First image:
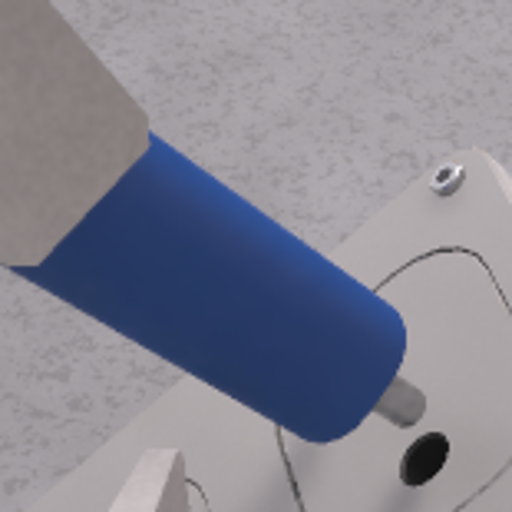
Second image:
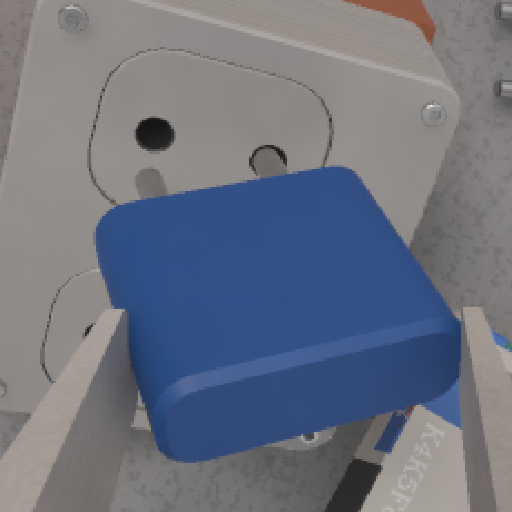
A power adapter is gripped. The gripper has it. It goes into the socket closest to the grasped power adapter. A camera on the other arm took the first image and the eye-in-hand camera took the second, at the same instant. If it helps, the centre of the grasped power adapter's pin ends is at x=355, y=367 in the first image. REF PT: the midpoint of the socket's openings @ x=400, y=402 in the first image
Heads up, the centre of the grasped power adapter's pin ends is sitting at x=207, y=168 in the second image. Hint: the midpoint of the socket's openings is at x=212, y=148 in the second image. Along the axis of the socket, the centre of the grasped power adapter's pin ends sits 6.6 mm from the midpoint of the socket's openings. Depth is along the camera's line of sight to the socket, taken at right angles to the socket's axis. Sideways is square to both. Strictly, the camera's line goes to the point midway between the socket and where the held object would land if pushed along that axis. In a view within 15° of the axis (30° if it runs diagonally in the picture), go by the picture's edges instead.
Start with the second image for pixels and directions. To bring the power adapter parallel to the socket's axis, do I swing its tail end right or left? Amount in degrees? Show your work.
Tip at x=207, y=168
50 mm back along its center line: x=306, y=366
If it were straight, that would be at x=223, y=355
The difference has a component of 82.6 px right
At about 8.09 px/mm, that's 82.6 / 8.09 = 10.2 mm
Its tail end leans asin(10.2 / 50) = 12° that way, so its tip points left
Answer: 12 degrees left
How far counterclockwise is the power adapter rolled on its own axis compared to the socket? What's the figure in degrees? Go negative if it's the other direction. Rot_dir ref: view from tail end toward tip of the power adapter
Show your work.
Across its tip, its midline runs from x=134, y=180 to x=277, y=156
Matched to the socket, that would run from x=135, y=159 to x=274, y=176
So it's rolled about 19° counterclockwise
Answer: 19
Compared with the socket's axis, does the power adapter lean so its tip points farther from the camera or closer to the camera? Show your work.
Tip at x=207, y=168
50 mm back along its center line: x=306, y=366
If it were straight, that would be at x=223, y=355
The difference has a component of 25.3 px farther from the camera
At about 6.37 px/mm, that's 25.3 / 6.37 = 4.0 mm
Its tail end leans asin(4.0 / 50) = 5° that way, so its tip points closer to the camera
Answer: Closer
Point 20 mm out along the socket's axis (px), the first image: x=274, y=297
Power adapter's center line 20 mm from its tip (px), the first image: x=232, y=286
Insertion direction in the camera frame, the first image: [0.54, 0.51, 0.67]
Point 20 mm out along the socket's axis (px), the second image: x=218, y=207
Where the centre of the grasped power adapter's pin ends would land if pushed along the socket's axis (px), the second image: x=205, y=150
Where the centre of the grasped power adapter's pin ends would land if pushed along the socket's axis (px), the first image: x=394, y=399
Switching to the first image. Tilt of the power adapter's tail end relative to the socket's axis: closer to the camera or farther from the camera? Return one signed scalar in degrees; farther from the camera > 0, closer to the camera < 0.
-12
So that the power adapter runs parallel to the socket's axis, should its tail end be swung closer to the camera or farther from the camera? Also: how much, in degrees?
12 degrees farther
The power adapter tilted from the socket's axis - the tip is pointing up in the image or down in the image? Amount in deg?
4 degrees up
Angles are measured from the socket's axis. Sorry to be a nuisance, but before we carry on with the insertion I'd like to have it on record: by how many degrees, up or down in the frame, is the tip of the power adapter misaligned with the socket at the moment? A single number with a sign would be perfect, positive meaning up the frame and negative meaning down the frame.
+4°
